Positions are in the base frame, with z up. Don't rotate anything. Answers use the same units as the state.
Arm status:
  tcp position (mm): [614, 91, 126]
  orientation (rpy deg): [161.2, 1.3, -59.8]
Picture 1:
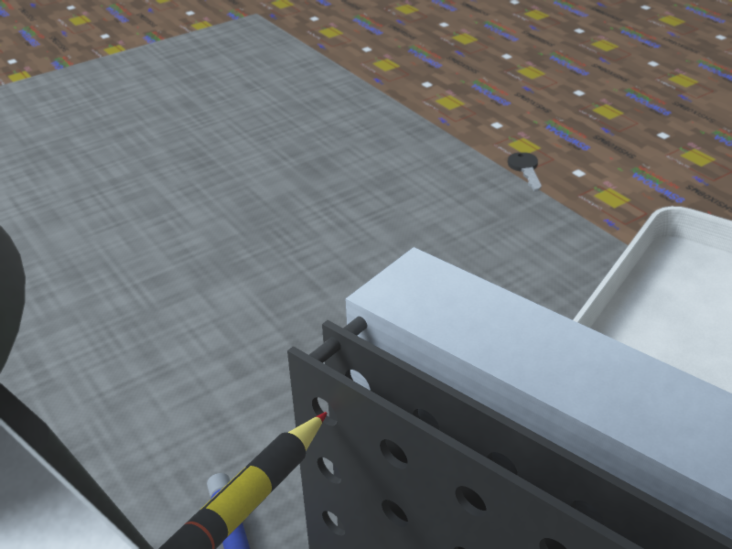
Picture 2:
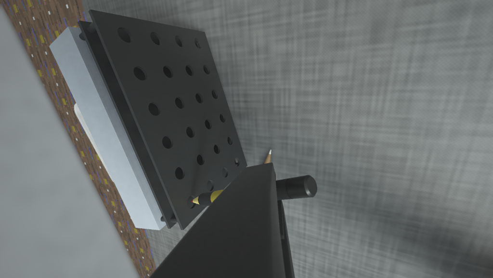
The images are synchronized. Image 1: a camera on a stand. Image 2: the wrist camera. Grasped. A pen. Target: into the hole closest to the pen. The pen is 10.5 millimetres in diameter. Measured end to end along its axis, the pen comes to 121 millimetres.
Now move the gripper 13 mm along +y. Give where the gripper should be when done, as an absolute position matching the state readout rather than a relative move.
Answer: [614, 104, 126]
